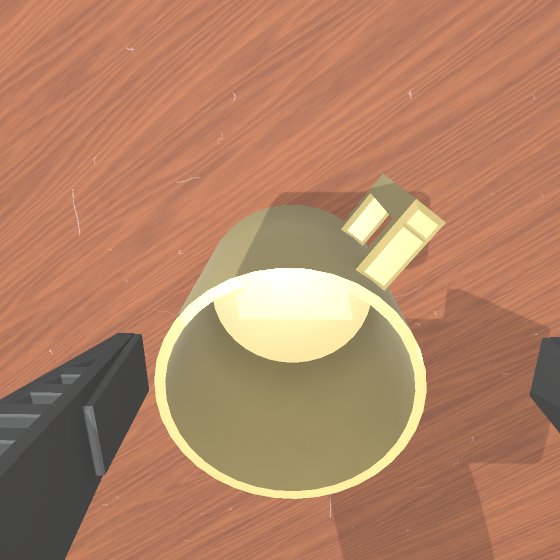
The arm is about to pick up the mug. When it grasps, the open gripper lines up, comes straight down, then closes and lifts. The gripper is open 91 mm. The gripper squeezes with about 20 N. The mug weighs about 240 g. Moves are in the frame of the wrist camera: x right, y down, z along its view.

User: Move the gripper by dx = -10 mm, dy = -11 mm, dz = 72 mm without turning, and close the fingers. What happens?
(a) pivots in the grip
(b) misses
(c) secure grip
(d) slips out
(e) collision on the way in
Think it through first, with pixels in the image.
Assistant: Open fingertips: (174, 301) and (405, 303)
Their height above the table: 47 mm
Way in: clear.
The fingers overlap it by 42 mm from their tips.
Width at the pads: 84 mm
Once gripped, the pads press on it about 10° from head-on.
Weight: about 240 g
Center of mass: (299, 313), 10 mm horizontally from the middle of where it's gripped
The pads can hold that.
Answer: c
